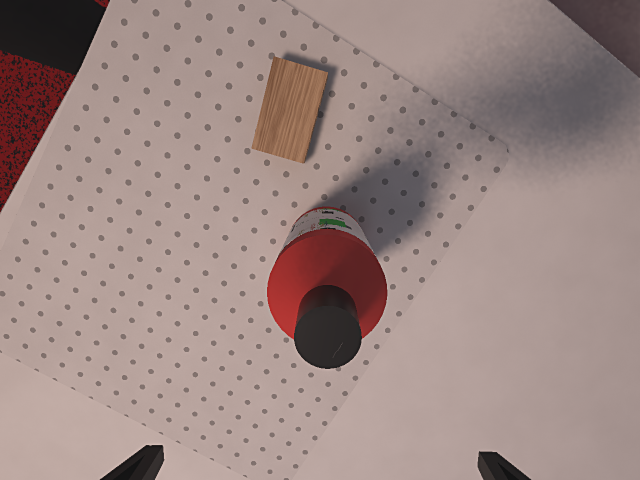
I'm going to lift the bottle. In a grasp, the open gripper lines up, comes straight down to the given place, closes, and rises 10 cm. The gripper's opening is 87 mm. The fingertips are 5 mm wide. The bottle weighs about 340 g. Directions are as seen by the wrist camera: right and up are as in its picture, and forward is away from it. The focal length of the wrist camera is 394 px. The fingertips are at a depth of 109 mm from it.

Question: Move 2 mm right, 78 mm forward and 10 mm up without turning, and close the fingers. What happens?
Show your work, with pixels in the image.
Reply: Open fingertips: (233, 342) and (416, 346)
Their height above the table: 158 mm
Way in: clear.
The fingers overlap it by 22 mm from their tips.
They meet a corner or a slope.
That's too steep for friction to hold.
Answer: It slips out as the fingers close.

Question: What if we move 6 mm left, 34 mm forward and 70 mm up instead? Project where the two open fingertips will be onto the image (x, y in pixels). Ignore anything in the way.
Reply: (183, 210) and (423, 214)

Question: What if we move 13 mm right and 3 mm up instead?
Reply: (211, 443) and (526, 449)

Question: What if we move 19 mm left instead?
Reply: (95, 452) and (408, 458)

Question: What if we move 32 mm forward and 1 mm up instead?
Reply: (198, 402) and (442, 406)
